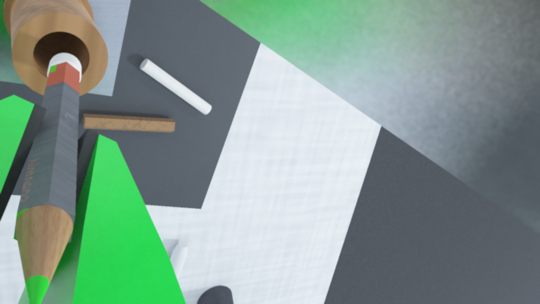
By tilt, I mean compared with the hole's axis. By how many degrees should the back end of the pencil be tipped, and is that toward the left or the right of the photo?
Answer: 6.1°, toward the right.
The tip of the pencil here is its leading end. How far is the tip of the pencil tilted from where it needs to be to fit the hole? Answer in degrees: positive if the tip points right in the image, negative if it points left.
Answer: +6.1°
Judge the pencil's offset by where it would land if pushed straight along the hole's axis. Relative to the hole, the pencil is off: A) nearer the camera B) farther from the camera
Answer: B
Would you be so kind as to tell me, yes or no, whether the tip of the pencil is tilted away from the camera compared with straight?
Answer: Yes
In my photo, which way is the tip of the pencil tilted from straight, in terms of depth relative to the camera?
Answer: Away from the camera
